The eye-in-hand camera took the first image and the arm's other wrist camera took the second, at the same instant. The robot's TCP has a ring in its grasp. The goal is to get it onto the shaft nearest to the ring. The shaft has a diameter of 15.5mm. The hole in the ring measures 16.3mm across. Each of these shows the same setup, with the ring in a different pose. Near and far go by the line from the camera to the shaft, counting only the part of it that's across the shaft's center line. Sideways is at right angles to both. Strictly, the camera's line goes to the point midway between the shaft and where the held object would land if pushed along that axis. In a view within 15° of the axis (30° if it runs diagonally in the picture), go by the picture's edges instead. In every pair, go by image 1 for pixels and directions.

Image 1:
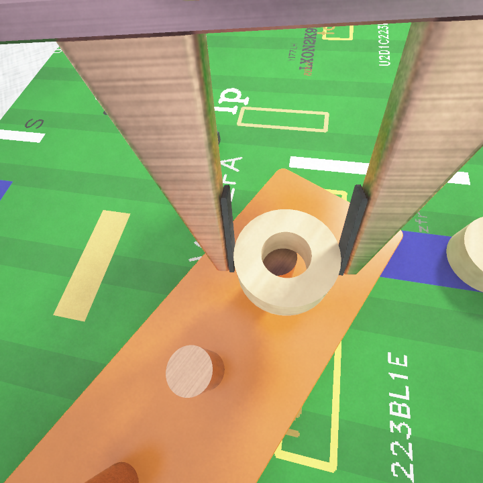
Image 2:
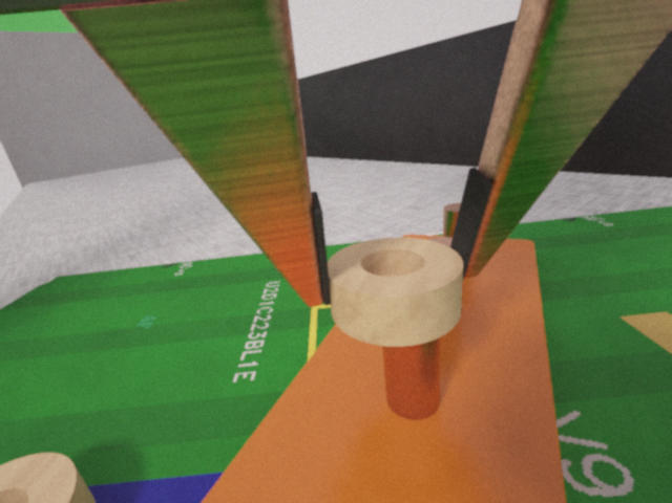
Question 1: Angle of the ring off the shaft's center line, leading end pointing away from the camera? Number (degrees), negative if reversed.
-1
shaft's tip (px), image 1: (276, 256)

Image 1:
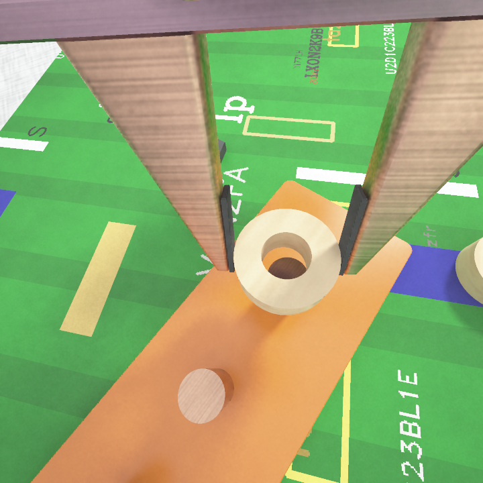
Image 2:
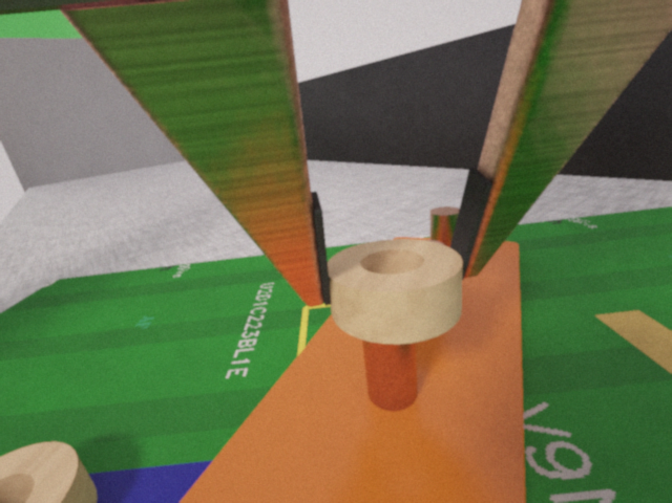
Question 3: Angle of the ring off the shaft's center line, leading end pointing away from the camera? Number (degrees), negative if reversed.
2
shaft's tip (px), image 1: (287, 276)

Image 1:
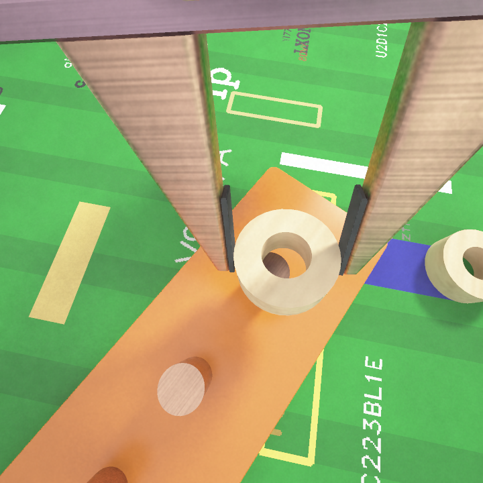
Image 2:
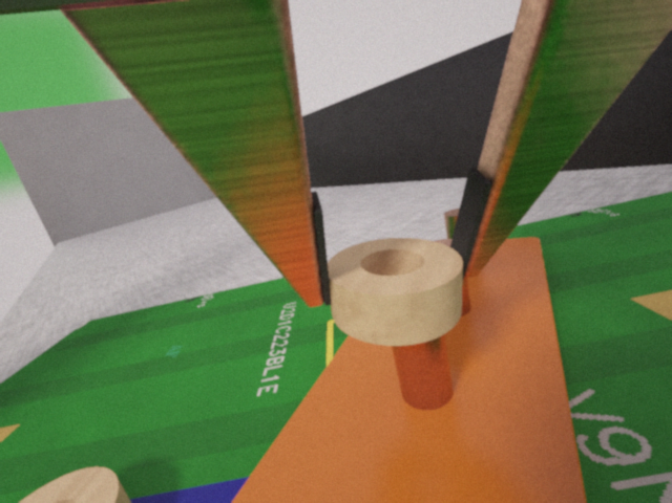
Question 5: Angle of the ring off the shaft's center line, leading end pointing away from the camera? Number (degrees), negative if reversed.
-2
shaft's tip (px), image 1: (269, 271)

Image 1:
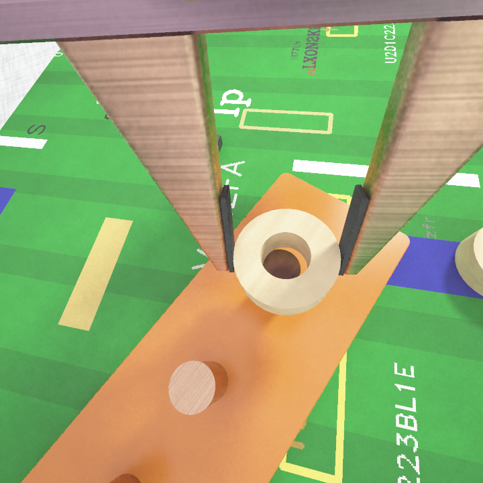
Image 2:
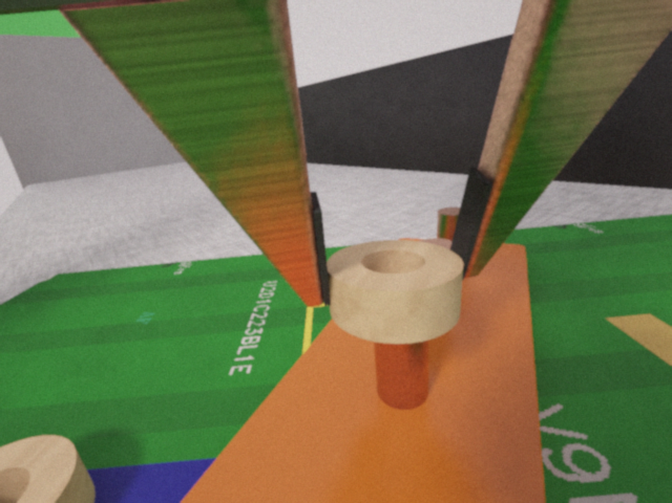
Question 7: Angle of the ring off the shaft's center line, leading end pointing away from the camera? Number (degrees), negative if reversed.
1
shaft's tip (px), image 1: (279, 268)

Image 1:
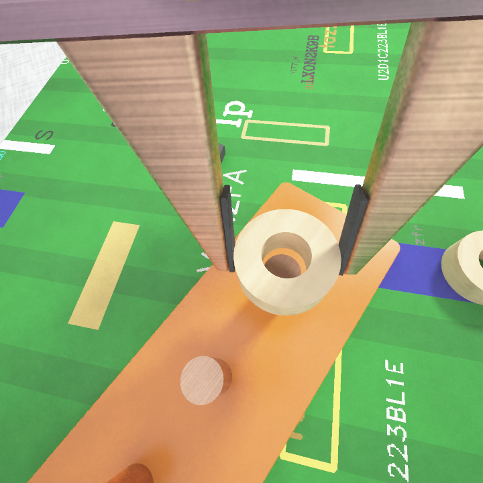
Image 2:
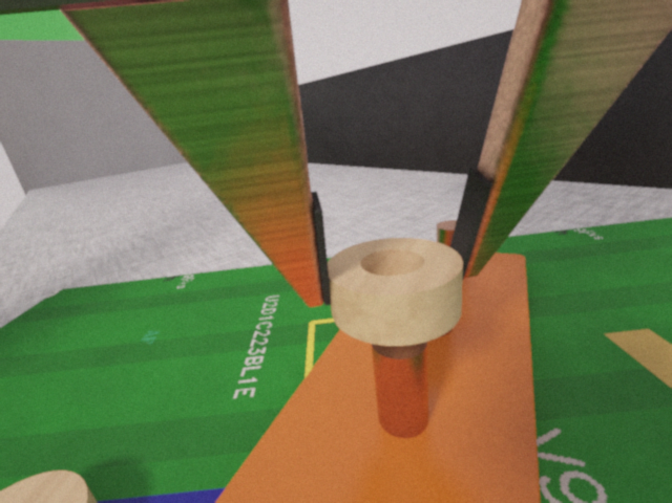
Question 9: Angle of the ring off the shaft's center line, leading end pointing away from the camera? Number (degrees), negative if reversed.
0
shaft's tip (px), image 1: (281, 271)

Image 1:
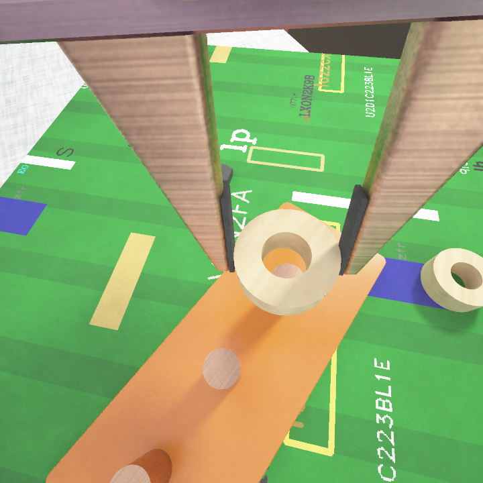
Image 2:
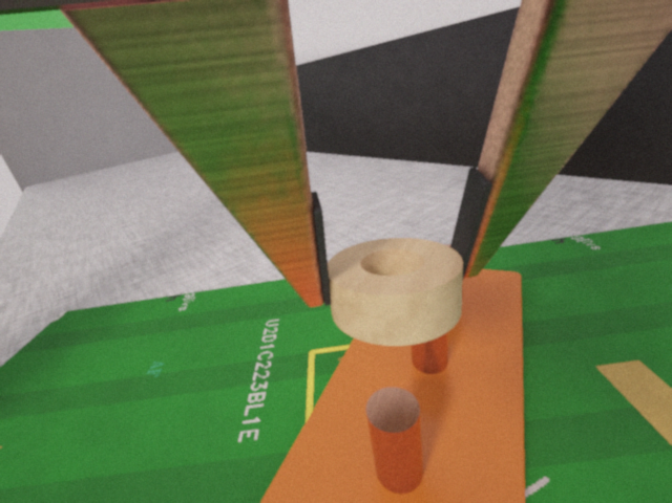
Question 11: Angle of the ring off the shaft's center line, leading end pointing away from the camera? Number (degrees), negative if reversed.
4
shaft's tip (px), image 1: (288, 278)
